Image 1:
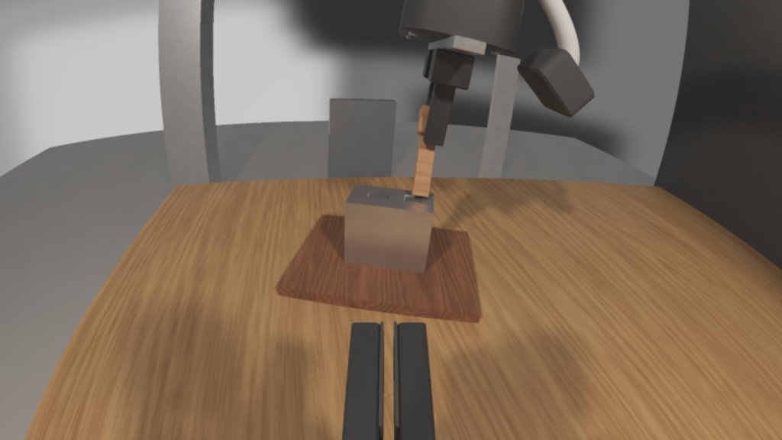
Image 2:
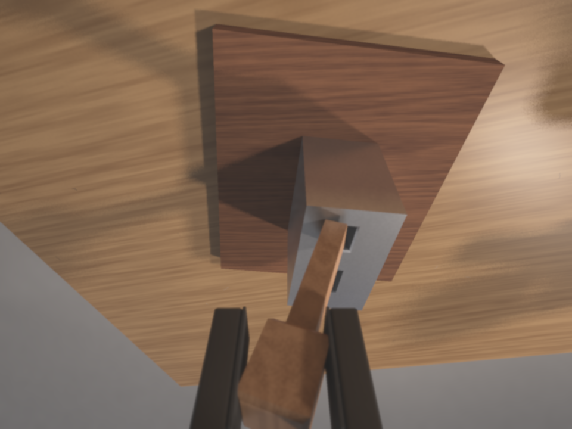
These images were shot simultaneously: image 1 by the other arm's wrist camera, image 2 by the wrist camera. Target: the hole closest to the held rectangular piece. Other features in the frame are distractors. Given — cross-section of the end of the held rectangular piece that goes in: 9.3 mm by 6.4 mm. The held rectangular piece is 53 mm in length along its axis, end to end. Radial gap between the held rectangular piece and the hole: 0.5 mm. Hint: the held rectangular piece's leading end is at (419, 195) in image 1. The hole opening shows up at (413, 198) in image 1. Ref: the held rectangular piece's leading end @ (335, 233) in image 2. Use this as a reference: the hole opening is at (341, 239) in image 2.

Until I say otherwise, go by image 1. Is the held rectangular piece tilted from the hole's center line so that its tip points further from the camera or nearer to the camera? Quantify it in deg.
18° nearer

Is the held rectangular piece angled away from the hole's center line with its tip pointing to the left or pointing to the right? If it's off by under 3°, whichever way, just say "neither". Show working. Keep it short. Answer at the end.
Tip at (419, 195)
30 mm back along its center line: (426, 146)
If it were straight, that would be at (425, 147)
The difference has a component of 1.2 px to the right
At about 1.72 px/mm, that's 1.2 / 1.72 = 0.7 mm
Its back end leans asin(0.7 / 30) = 1° that way, so its tip points to the left
Final answer: neither

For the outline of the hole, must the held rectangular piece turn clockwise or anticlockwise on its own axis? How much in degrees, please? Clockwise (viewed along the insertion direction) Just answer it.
6° clockwise

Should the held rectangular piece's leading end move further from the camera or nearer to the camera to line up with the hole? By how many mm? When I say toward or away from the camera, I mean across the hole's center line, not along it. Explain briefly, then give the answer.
Image 1: tip at (419, 195), hole at (413, 198)
Image 2: tip at (335, 233), hole at (341, 239)
Let g be the gap along the axis, d the offset away from image 1's camera, and s the offset to the right in image 1
s ≈ 3.4 mm
In image 1 it looks 2.3 mm out along the axis: 0.92 g + 0.39 d = 2.3
In image 2 it looks -1.6 mm across the axis (right is positive): -0.94 d + 0.33 s = -1.6
Solving: g = 1.3 mm, d = 2.9 mm
Final answer: 2.9 mm nearer

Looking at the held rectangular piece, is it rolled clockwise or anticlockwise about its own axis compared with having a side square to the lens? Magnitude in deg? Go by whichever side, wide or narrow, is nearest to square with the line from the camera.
Can't tell exactly from this view: probably between 11° clockwise and 20° anticlockwise. I'd look again from closer, or from another side.

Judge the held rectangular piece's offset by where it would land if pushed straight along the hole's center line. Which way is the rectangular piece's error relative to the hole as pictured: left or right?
Right
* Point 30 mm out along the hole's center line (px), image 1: (419, 150)
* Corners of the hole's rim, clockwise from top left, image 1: (405, 195), (422, 197), (422, 202), (404, 200)
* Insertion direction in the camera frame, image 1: [-0.07, 0.88, 0.47]
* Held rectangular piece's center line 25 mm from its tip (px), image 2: (313, 298)
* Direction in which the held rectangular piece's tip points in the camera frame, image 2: [0.32, -0.58, 0.75]
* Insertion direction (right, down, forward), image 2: [0.01, -0.66, 0.75]
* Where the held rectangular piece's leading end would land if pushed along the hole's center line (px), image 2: (334, 230)
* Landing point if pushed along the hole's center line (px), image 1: (419, 197)
